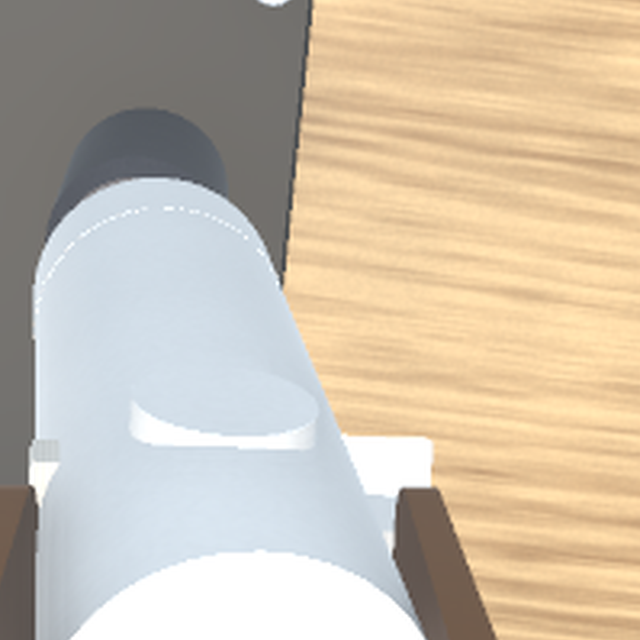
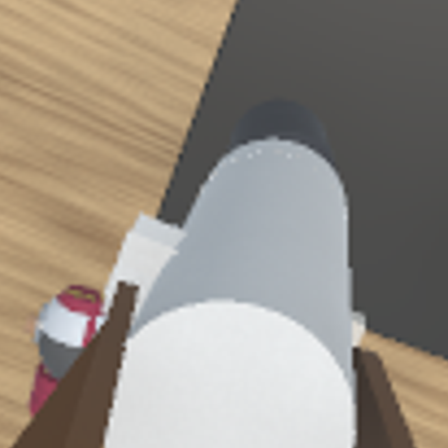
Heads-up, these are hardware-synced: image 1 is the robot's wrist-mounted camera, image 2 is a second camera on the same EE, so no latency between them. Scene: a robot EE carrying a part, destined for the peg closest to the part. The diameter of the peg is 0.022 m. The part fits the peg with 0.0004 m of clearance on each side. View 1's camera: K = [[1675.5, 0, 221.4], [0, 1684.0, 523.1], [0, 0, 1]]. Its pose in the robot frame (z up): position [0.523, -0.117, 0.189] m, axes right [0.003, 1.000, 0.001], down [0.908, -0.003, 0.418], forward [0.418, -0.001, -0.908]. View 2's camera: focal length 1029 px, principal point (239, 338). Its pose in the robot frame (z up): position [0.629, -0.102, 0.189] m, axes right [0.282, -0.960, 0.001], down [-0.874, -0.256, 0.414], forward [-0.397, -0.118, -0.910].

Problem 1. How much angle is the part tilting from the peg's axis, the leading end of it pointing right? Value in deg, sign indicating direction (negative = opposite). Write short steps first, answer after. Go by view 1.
Leading end at (154, 296)
50 mm back along its center line: (193, 491)
If it were straight, that would be at (132, 476)
The difference has a component of 62.9 px right
At about 12.09 px/mm, that's 62.9 / 12.09 = 5.2 mm
Its back end leans asin(5.2 / 50) = 6° that way, so its leading end points left
Answer: -6
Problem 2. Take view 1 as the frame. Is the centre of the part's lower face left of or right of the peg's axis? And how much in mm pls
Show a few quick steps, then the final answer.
Leading end at (154, 296), peg at (136, 253)
Gap along the axis ≈ 17.1 mm
Pushed straight on, it lands at (159, 253)
Its miss has a component of 23.3 px right
Scale that way ≈ 8.43 px/mm
Offset = 23.3 / 8.43 = 2.8 mm
Answer: Right, 2.8 mm
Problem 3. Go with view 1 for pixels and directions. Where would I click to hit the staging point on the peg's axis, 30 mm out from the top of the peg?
(122, 333)
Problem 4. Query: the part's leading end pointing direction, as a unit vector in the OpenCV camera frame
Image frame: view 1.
[-0.10, -0.44, 0.89]
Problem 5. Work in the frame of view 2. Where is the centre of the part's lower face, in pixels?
(273, 212)
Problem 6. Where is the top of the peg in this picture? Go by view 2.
(284, 189)
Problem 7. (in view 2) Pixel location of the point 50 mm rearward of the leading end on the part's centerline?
(252, 305)
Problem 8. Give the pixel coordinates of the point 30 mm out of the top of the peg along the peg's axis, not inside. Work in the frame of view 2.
(291, 240)
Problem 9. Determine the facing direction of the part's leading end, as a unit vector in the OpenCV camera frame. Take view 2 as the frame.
[0.09, -0.36, 0.93]
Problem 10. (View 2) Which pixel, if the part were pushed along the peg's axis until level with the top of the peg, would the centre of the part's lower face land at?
(270, 185)
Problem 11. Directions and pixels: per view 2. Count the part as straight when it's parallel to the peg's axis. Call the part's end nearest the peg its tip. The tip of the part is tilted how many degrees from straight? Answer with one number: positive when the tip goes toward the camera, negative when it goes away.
-4°
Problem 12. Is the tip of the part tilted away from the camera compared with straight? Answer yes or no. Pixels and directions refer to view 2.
yes
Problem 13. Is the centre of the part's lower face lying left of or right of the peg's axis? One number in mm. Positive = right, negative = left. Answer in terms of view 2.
-2.6
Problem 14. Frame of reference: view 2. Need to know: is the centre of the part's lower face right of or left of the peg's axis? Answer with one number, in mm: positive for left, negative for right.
2.6
